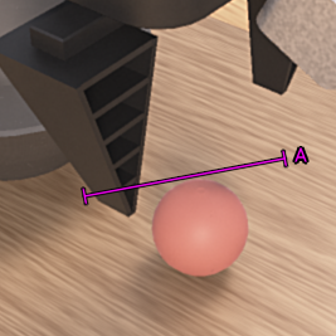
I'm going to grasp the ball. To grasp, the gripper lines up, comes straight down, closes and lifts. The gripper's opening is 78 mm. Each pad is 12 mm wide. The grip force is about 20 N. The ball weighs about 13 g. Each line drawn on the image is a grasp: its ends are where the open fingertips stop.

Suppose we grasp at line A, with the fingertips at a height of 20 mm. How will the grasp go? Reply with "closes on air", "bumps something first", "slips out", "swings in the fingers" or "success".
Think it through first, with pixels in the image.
Open fingertips: [84, 196] and [284, 158]
Way in: clear.
Between the pads: nothing. They close 3 mm to the side of it.
Answer: closes on air
